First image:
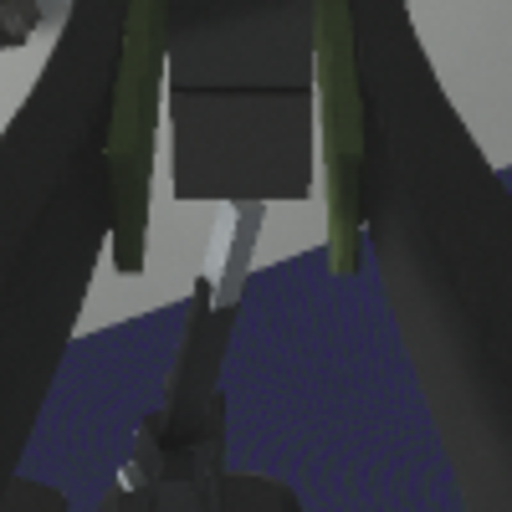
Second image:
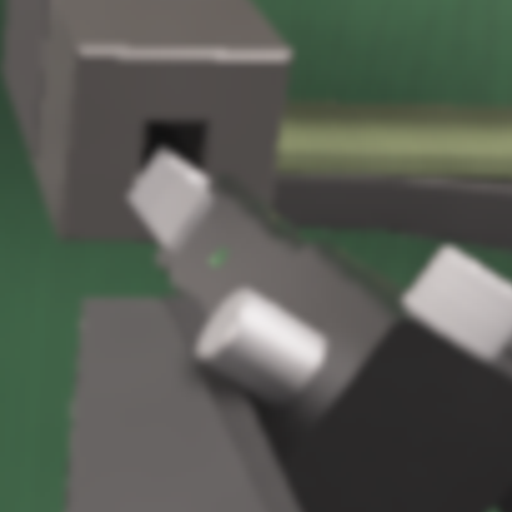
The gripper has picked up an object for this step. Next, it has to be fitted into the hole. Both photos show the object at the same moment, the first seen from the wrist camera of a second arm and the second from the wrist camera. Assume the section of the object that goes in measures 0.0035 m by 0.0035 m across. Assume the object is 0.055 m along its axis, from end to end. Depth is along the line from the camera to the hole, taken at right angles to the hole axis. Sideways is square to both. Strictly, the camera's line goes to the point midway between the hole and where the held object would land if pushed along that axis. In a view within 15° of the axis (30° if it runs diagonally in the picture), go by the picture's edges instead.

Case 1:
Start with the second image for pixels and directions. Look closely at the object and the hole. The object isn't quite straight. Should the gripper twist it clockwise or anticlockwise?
anticlockwise

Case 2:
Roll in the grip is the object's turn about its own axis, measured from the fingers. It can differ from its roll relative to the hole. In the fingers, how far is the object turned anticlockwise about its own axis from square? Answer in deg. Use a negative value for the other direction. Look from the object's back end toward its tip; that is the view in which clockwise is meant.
-31

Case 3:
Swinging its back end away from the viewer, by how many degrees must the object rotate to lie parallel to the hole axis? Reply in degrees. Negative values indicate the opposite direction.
11

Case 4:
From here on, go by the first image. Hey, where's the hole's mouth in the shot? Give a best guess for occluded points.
(242, 160)

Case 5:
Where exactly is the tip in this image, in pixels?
(244, 199)

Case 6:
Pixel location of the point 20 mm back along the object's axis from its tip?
(211, 319)

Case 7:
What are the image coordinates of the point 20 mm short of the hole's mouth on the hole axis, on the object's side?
(243, 296)

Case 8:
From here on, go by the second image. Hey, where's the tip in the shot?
(168, 188)

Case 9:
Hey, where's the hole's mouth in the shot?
(173, 150)

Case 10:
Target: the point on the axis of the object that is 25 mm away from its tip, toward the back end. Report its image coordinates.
(244, 274)

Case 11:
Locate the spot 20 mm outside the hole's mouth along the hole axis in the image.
(238, 274)

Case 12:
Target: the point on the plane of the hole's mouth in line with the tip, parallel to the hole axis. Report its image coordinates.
(150, 151)

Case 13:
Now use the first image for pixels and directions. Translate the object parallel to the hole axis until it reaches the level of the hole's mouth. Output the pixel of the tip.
(244, 152)
